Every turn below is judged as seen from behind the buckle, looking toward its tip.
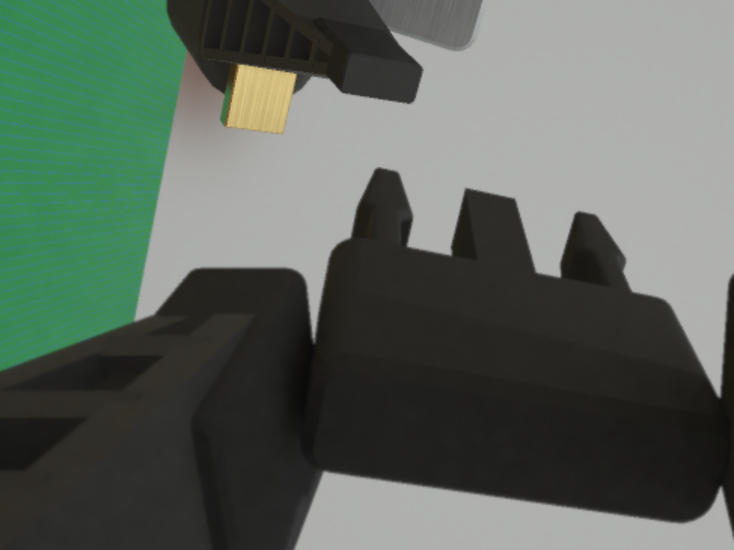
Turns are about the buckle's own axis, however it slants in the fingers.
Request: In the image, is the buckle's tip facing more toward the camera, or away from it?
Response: away
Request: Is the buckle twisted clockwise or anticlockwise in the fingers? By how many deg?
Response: clockwise, 16°
